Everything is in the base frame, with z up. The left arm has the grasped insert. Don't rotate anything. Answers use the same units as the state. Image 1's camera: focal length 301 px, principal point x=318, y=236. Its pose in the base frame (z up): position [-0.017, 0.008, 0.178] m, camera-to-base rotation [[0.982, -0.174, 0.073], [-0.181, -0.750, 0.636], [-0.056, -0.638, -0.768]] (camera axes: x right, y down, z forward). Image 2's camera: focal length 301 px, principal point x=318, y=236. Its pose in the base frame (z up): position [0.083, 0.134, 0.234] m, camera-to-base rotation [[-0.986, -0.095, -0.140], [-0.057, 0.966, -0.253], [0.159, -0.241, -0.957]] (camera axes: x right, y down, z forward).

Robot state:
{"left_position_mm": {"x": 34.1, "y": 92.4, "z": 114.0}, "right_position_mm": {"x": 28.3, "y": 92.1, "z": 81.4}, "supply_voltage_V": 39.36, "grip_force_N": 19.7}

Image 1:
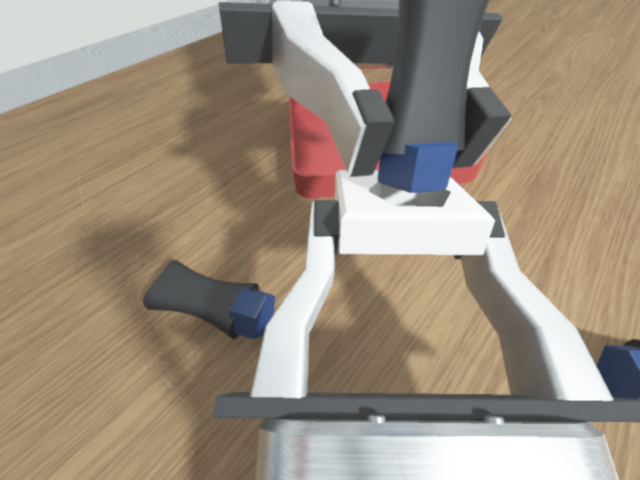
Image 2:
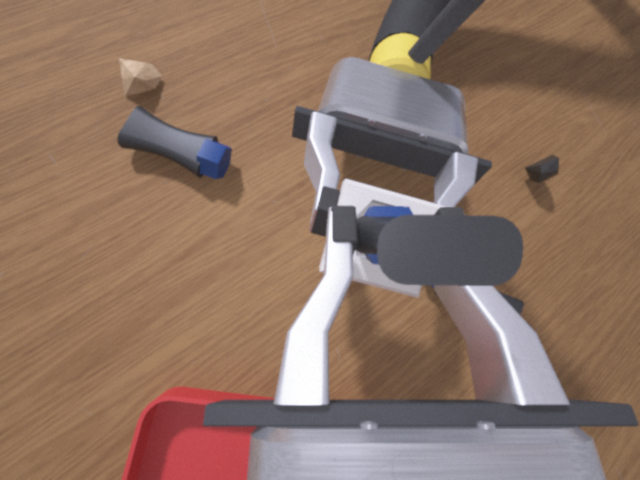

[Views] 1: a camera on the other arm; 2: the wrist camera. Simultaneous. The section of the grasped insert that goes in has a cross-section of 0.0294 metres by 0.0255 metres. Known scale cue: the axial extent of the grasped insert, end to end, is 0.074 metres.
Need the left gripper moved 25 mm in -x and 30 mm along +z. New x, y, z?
{"x": 9.1, "y": 92.4, "z": 144.0}
